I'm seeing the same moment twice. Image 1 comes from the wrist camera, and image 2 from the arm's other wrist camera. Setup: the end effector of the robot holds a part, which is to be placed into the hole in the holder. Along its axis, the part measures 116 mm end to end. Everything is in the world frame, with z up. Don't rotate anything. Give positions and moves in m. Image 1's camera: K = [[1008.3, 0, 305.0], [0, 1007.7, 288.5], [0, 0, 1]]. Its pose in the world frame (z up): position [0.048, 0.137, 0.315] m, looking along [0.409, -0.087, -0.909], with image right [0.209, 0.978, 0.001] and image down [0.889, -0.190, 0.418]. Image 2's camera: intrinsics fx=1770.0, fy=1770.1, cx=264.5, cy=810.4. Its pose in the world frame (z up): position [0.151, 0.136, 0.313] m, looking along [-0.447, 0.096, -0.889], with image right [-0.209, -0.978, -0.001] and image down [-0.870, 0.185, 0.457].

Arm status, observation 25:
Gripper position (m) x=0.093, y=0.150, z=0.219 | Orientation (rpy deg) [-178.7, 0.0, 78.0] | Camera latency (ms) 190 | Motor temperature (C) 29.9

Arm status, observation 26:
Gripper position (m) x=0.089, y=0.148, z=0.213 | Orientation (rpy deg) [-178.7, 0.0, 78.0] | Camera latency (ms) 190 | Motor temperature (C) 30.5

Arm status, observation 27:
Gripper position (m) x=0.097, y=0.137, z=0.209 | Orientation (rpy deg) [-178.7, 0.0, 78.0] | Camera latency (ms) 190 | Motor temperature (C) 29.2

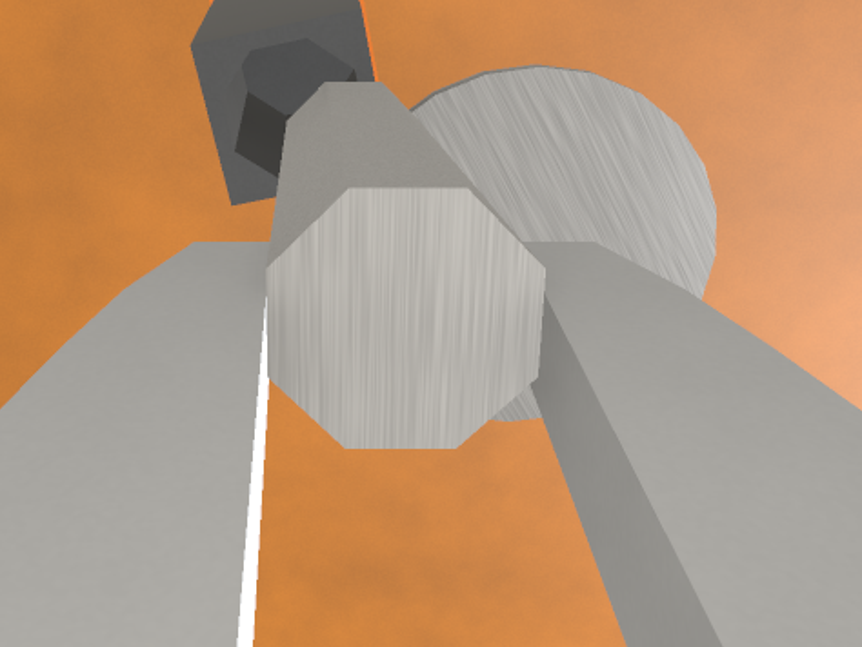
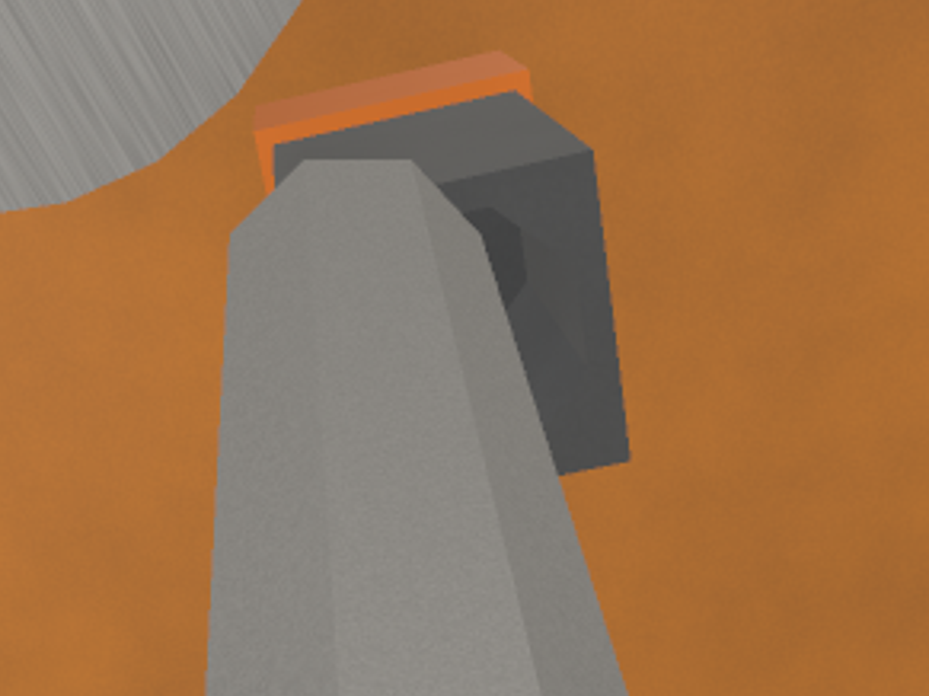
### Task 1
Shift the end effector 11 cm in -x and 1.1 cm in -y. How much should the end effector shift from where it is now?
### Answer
x=-0.110, y=-0.011, z=0.000
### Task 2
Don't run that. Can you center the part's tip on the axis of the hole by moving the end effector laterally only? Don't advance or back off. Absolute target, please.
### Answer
x=0.087, y=0.126, z=0.209
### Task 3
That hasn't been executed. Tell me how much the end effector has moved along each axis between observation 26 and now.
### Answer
x=0.008, y=-0.011, z=-0.004
